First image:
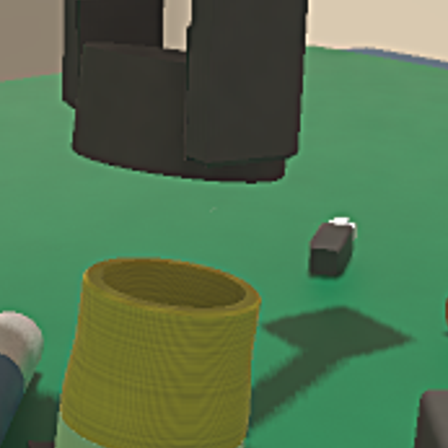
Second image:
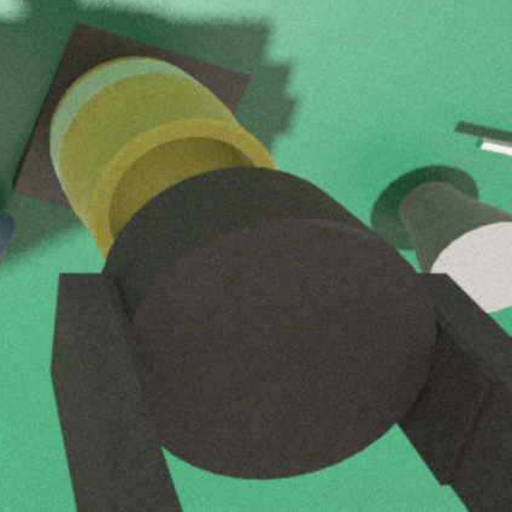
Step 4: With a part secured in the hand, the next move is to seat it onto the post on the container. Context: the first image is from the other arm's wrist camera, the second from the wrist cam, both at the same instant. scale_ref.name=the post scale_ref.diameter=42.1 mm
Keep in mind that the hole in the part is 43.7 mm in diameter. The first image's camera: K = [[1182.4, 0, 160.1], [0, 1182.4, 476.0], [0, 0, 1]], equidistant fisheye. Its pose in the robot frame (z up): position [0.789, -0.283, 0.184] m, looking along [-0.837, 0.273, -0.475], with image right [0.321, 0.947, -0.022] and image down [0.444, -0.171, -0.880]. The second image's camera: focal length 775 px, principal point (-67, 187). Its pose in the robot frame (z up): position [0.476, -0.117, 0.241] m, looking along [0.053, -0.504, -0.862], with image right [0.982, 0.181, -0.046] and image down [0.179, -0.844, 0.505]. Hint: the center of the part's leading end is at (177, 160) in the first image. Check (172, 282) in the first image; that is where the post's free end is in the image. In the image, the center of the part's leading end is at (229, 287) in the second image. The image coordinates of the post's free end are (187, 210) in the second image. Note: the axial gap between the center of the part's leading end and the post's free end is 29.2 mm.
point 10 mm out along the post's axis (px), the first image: (178, 242)
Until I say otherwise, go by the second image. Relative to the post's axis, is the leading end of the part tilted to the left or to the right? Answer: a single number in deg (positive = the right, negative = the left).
2.3
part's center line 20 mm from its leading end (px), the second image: (268, 344)
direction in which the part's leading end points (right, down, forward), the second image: [0.04, -0.35, 0.94]
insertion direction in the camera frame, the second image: [0.00, -0.37, 0.93]
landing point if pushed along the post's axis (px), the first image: (160, 282)
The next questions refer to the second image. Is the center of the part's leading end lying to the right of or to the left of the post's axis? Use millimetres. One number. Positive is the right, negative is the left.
-0.6
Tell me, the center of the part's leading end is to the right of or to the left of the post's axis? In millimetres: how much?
left, 0.6 mm
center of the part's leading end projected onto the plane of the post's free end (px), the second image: (182, 223)
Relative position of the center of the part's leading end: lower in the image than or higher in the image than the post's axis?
lower
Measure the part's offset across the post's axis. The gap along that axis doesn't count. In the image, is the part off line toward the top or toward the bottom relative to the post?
Toward the bottom
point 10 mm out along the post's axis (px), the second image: (201, 229)
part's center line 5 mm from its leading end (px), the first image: (180, 139)
